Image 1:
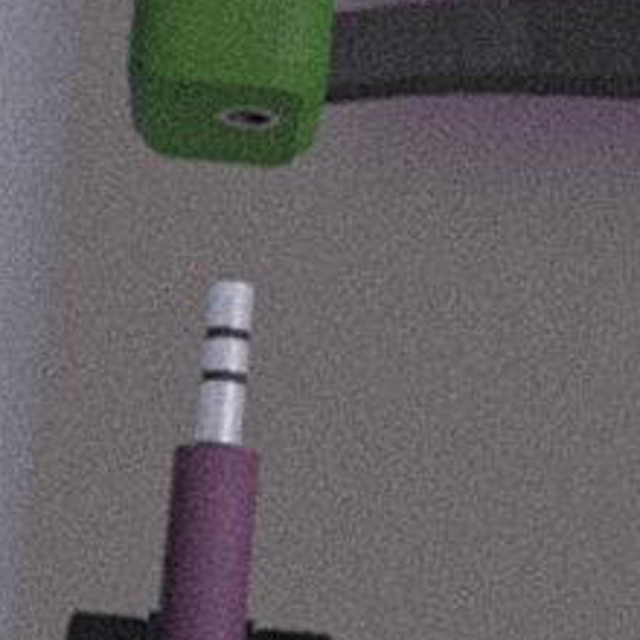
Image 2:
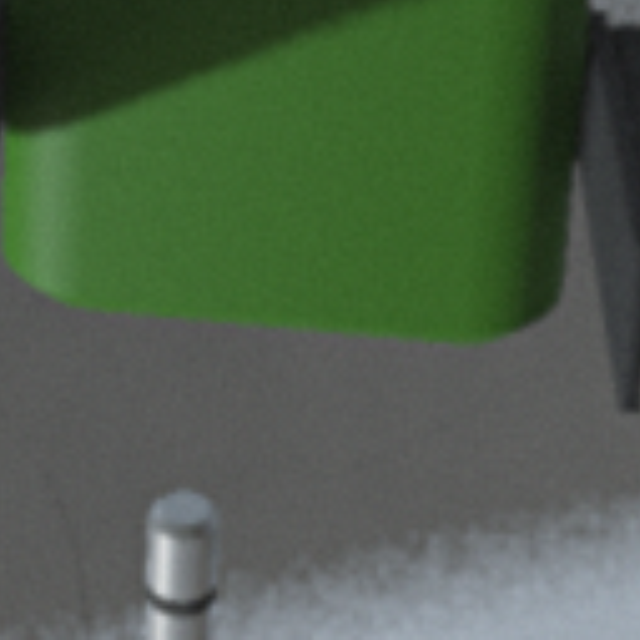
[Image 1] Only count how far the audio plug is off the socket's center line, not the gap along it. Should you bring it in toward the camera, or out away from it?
Out away from it
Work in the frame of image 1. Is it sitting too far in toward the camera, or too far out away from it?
Too far in toward the camera
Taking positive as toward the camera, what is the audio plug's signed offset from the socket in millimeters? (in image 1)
+1.3 mm
